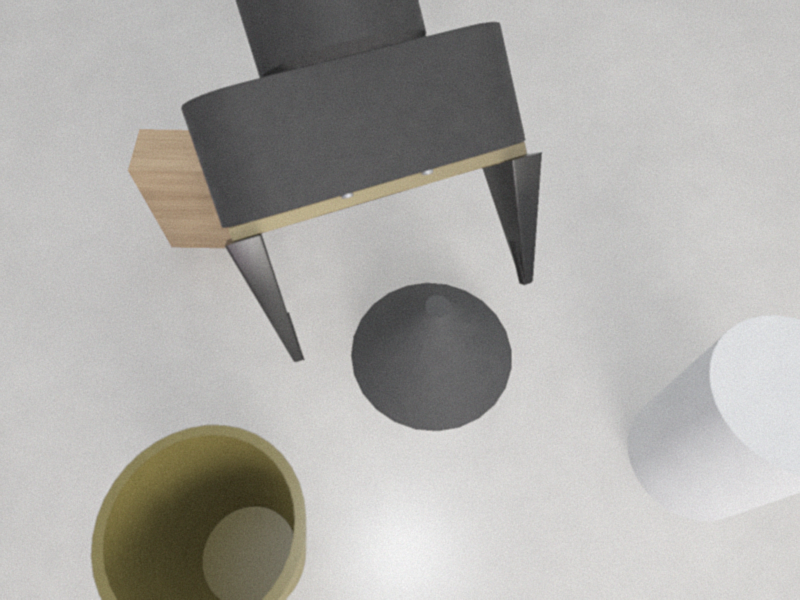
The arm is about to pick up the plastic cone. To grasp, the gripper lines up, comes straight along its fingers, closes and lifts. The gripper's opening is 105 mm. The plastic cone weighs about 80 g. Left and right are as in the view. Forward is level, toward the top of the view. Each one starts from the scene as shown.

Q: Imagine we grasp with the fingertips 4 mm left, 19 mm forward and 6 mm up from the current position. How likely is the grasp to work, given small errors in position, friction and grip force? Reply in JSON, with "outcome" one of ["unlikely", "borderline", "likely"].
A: {"outcome": "unlikely"}

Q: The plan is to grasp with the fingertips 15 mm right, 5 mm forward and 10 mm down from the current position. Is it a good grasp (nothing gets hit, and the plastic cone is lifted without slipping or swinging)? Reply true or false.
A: false

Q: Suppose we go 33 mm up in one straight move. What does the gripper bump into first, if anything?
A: Nothing

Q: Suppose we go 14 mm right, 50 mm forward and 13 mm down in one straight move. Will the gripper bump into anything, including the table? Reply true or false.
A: false

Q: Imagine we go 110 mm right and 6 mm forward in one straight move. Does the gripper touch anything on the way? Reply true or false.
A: true
